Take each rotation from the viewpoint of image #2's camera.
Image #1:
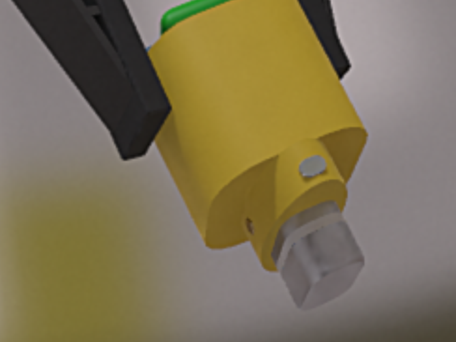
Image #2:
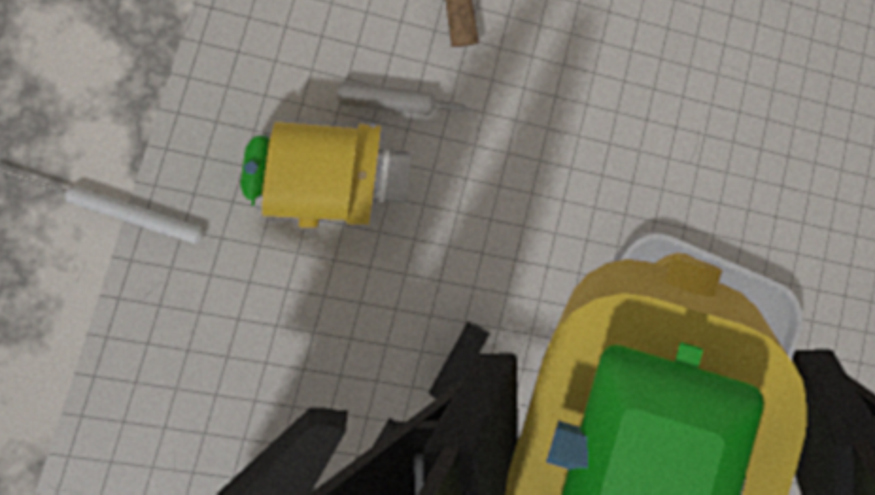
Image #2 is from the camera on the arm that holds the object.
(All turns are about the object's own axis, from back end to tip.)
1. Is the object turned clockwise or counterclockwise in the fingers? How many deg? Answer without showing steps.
17° clockwise
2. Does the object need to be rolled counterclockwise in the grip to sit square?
yes
